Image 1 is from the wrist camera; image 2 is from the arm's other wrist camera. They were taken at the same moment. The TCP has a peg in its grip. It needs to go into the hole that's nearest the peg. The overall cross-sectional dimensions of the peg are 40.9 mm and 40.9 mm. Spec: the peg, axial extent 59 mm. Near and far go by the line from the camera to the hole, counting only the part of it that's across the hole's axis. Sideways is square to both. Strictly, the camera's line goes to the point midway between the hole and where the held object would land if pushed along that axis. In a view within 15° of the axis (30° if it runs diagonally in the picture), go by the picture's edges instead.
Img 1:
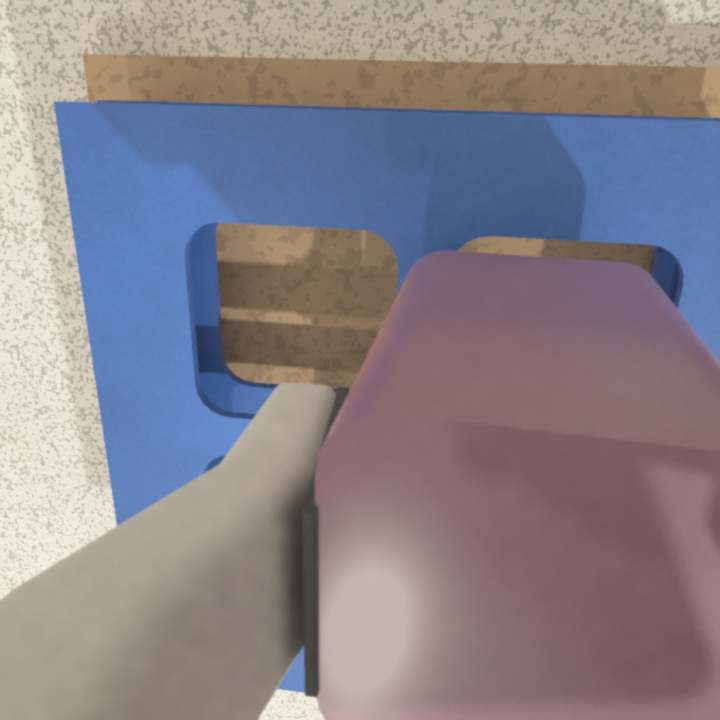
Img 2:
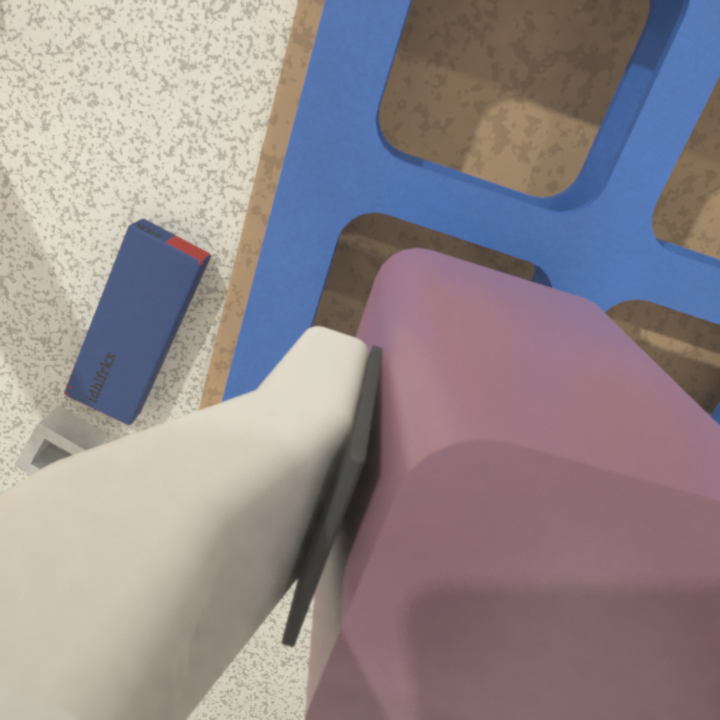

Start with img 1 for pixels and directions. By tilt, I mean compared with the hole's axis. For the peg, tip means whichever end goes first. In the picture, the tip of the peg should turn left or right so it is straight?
left
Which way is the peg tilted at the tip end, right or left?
Right
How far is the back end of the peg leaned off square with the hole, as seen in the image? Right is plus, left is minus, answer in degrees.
-3.6°
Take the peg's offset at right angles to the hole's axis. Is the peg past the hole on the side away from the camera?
No
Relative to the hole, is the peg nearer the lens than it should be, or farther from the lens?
Nearer
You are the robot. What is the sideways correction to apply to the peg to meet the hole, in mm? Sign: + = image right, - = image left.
+7.0 mm
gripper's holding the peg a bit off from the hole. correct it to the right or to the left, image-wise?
to the right
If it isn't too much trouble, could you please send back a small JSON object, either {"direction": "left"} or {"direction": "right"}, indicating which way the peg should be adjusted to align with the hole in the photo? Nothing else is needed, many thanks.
{"direction": "right"}
